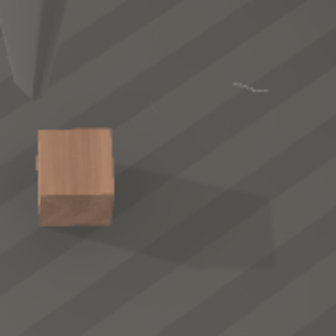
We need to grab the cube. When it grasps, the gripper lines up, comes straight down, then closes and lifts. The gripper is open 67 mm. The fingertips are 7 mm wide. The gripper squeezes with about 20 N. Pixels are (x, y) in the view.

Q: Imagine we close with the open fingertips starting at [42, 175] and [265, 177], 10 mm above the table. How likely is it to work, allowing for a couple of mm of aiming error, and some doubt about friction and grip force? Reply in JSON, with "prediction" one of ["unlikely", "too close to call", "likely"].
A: {"prediction": "too close to call"}
